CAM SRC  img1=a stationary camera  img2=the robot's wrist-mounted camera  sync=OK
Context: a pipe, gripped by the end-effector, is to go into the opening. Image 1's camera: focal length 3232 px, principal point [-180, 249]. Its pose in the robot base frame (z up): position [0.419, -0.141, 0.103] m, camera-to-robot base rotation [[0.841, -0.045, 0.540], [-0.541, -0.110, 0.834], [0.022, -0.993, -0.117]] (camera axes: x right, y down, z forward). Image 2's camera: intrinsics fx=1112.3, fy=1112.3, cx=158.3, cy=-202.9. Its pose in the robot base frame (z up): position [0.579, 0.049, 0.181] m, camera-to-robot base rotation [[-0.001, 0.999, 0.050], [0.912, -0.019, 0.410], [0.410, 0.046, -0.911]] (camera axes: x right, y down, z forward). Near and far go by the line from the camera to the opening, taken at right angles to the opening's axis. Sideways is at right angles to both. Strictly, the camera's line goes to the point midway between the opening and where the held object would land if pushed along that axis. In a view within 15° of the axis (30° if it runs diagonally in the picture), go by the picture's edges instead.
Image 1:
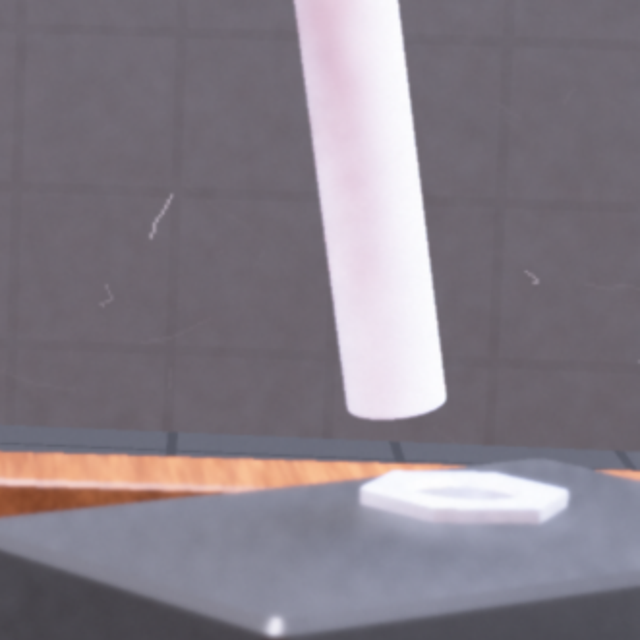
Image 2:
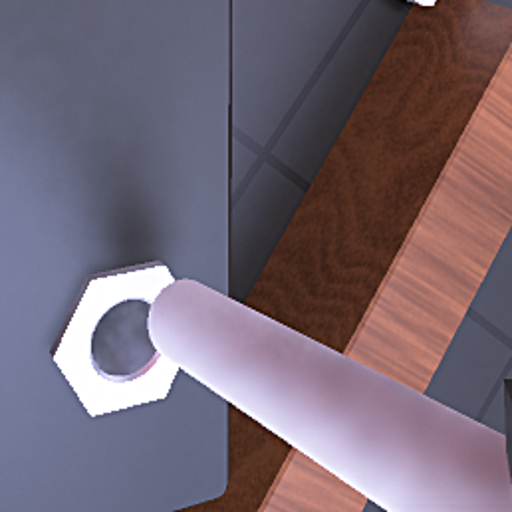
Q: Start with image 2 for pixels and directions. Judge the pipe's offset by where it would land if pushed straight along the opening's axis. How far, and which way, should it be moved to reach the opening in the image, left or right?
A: 7 mm left
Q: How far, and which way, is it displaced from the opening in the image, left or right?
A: 7 mm right
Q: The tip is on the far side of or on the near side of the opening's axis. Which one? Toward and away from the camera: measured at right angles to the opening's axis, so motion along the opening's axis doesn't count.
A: Near side
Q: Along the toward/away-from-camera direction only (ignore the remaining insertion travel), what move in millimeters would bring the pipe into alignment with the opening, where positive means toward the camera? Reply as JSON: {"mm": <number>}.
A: {"mm": -3}
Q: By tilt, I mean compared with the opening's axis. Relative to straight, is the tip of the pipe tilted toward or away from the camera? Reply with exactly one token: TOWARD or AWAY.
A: AWAY
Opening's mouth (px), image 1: [464, 489]
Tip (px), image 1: [396, 402]
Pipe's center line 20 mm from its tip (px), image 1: [373, 223]
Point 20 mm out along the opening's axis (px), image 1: [472, 305]
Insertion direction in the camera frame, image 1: [-0.02, 0.99, 0.12]
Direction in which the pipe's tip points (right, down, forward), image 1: [0.16, 0.95, 0.25]
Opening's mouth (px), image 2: [128, 339]
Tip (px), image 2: [183, 319]
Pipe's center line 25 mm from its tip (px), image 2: [270, 371]
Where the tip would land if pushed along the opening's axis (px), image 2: [154, 288]
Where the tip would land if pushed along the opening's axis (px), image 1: [392, 488]
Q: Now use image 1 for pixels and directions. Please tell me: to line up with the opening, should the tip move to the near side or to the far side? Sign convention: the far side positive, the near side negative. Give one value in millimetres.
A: 2
